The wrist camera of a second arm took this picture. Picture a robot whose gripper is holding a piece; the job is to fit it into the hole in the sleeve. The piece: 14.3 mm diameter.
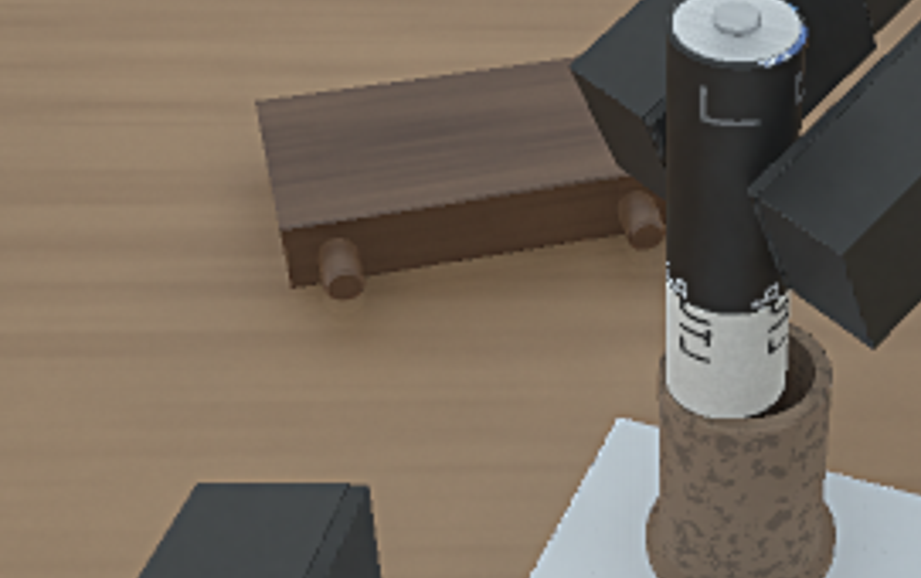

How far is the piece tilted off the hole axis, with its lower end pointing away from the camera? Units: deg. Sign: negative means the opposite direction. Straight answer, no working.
0.6
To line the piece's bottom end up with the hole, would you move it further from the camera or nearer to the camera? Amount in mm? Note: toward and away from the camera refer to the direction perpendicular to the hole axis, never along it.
further, 1.9 mm
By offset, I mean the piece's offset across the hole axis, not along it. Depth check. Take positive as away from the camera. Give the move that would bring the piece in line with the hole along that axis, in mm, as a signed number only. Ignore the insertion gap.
+1.9
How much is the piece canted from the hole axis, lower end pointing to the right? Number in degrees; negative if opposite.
-0.5
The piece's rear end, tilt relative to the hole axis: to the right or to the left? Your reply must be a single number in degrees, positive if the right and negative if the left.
0.5
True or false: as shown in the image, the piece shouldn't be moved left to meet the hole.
True
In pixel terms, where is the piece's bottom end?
(725, 378)
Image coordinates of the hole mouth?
(745, 369)
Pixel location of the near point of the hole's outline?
(744, 418)
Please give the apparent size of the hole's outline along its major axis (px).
139 px
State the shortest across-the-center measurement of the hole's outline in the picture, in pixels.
96 px
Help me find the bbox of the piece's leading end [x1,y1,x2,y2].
[665, 337, 785, 421]
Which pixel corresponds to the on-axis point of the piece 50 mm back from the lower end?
(736, 24)
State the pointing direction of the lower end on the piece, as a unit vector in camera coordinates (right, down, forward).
[-0.07, 0.70, 0.72]
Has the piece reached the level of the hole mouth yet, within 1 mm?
yes
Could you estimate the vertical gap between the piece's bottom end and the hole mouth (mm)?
0.2 mm
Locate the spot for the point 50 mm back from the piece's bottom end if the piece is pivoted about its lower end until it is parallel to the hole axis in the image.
(732, 20)
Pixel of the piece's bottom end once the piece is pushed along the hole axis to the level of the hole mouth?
(725, 380)
